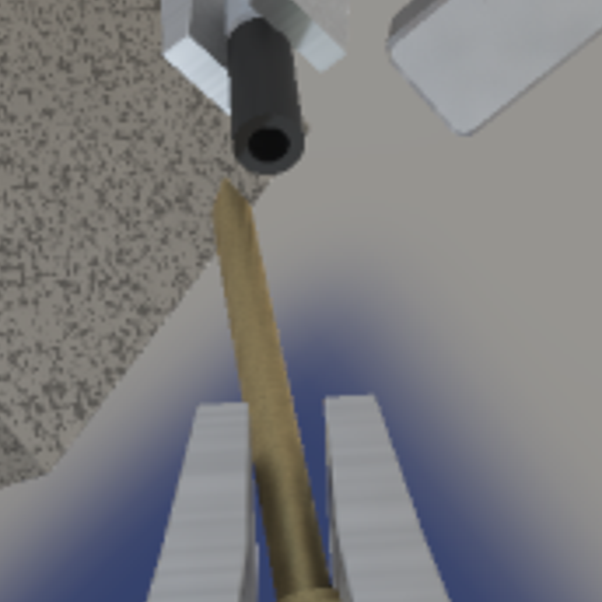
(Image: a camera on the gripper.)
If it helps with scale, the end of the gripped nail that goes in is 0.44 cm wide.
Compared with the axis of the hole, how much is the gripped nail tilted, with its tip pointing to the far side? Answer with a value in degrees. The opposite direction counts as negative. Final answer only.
1
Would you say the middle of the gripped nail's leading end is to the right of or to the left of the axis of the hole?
Left
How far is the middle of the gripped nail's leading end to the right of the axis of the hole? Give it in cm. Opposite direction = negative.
-0.5
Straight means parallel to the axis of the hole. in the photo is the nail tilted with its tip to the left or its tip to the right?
left
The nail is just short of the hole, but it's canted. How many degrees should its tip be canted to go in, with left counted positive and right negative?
-5°
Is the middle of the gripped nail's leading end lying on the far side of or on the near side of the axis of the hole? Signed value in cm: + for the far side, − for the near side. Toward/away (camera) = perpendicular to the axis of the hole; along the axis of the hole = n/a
0.3
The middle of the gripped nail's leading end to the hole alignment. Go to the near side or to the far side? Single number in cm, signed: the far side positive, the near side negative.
-0.3
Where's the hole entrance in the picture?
(268, 145)
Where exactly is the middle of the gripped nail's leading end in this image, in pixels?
(225, 179)
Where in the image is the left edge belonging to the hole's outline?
(247, 146)
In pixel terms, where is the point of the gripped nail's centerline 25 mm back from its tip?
(252, 324)
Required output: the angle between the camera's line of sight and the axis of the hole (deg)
33°
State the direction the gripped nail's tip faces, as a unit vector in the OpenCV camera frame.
[-0.18, -0.43, 0.88]
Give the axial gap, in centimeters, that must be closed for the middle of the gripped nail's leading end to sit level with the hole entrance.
0.1 cm
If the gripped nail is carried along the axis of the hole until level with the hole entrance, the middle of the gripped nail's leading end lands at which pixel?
(225, 174)
